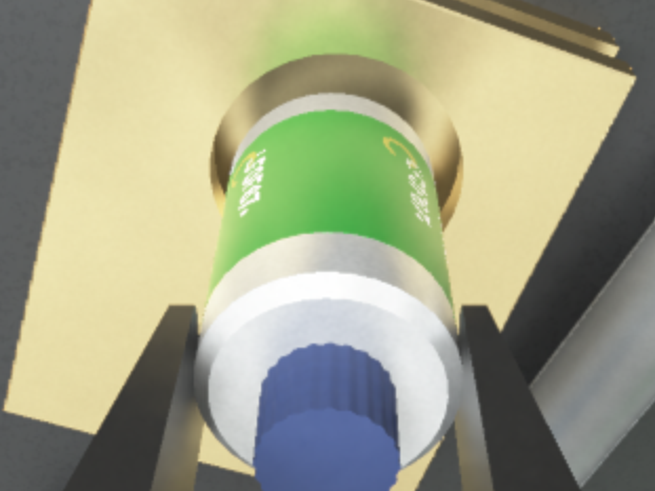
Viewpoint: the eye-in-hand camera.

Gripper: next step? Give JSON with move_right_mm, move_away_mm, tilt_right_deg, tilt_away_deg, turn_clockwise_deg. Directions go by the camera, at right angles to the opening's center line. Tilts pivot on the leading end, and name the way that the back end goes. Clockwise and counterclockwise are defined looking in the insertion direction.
{"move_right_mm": 0.7, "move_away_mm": -1.3, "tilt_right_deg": 0, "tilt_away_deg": 0, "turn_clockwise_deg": 0}
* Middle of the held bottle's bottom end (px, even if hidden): (332, 184)
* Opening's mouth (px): (336, 176)
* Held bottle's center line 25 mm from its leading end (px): (330, 265)
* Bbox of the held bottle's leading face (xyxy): [244, 100, 420, 260]
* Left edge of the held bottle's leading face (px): (243, 182)
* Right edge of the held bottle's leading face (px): (420, 186)
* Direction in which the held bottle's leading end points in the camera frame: [0.00, -0.59, 0.81]
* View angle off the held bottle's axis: 27°
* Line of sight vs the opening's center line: 26°
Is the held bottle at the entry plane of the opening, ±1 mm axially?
Yes
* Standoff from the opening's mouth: 0 mm
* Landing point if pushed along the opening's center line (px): (332, 184)
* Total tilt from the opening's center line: 0°
